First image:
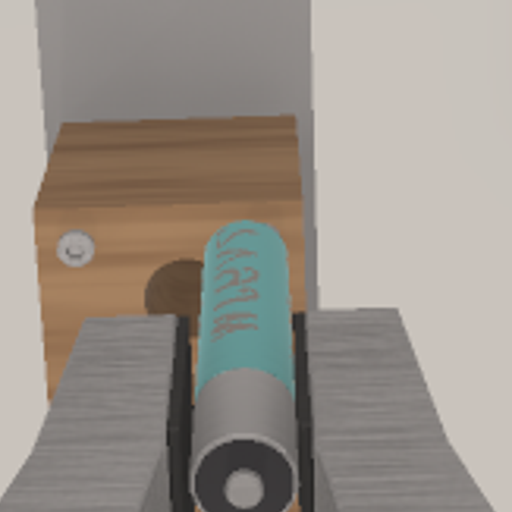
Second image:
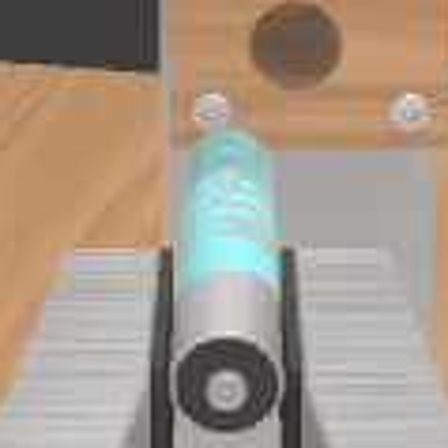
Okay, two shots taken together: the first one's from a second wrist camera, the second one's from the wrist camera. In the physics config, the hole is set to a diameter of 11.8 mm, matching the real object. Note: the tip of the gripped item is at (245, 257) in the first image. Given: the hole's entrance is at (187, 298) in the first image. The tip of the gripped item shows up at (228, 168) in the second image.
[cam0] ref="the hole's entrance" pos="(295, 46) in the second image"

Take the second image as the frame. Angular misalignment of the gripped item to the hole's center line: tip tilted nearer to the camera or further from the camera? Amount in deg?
0°
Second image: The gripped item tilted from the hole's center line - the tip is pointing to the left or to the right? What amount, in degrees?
0°
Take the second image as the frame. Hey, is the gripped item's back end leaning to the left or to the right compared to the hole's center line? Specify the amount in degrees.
0°
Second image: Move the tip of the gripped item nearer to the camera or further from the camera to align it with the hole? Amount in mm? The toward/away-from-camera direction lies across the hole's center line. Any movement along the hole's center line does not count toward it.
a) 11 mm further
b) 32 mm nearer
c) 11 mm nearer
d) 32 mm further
c
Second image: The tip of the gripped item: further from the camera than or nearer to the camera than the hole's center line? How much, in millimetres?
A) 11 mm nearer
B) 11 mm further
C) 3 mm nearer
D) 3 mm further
B
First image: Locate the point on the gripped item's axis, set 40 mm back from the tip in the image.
(244, 457)
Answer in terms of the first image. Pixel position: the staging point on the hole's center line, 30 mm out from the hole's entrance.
(175, 435)
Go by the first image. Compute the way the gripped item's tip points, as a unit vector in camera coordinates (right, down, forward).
[0.00, -0.24, 0.97]
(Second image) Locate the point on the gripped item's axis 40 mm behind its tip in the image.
(226, 360)
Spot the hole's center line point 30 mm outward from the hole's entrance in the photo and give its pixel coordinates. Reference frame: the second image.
(307, 150)
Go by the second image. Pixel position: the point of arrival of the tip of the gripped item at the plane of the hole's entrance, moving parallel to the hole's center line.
(228, 132)
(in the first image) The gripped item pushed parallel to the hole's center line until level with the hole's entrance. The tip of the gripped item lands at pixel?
(246, 218)
